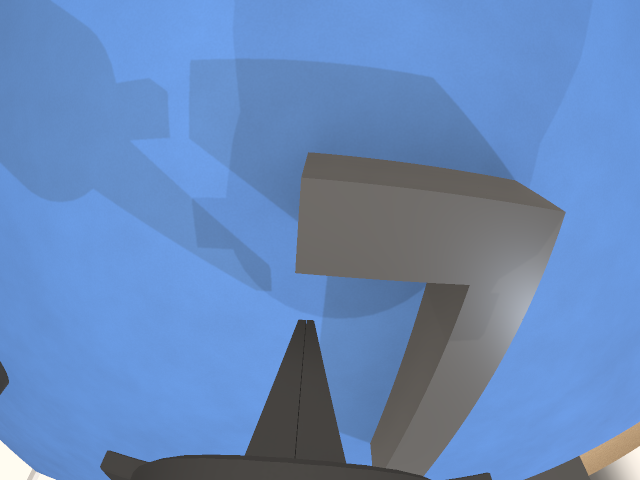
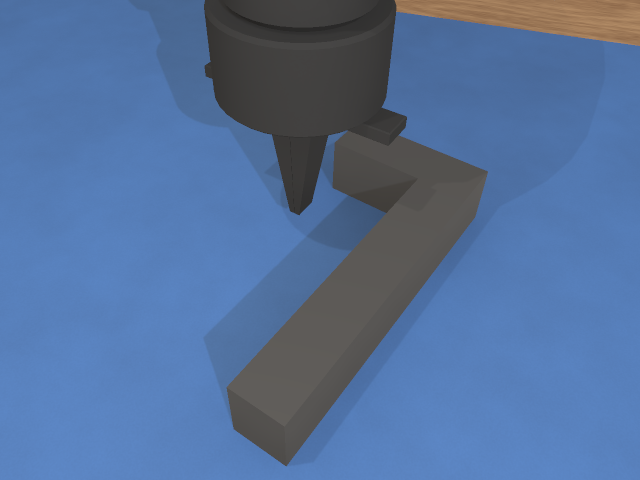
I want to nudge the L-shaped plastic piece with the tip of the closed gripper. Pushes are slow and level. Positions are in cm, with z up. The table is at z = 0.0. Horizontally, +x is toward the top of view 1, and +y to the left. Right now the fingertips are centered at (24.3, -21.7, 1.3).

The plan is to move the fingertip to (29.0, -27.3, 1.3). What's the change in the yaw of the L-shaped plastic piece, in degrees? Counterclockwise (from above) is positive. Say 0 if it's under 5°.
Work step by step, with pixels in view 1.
The push goes from (306, 330) to (487, 207).
In view 1, it goes mostly right.
The center of mass is at (431, 352). Projected to the push's height, it's at (430, 348).
The push's line passes above the center of mass.
Pushing right, above the center of mass, turns it clockwise.
Answer: -17

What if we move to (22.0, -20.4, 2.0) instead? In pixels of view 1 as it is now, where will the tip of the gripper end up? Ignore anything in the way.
(272, 382)

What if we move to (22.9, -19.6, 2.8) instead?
(245, 384)

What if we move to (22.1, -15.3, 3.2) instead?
(145, 391)
